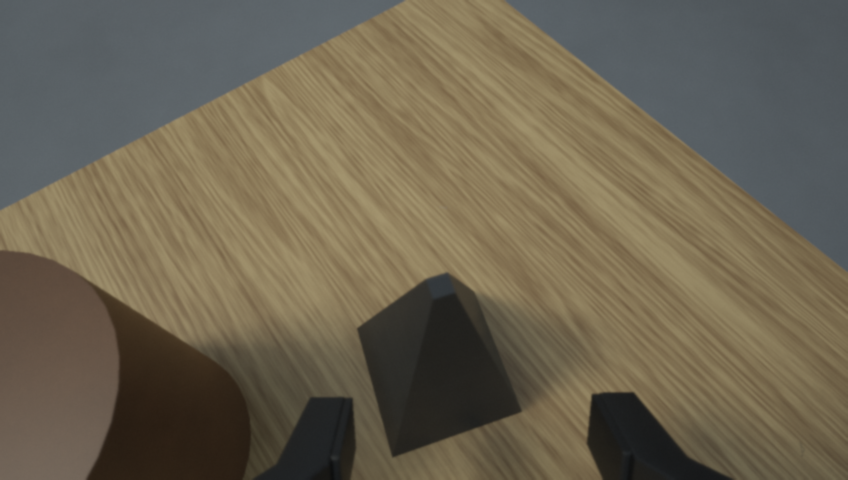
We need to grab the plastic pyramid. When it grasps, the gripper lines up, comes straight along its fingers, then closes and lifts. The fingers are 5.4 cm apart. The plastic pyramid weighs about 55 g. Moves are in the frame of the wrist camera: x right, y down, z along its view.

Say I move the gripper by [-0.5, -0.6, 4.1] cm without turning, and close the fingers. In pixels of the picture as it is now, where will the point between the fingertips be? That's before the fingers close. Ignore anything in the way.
[442, 354]

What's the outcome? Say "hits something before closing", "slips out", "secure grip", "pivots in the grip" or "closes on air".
secure grip

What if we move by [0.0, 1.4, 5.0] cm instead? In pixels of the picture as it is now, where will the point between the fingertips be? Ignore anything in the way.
[456, 410]

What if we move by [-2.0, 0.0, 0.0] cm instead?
[384, 420]

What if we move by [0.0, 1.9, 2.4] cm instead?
[463, 458]

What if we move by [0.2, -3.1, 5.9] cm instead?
[460, 269]
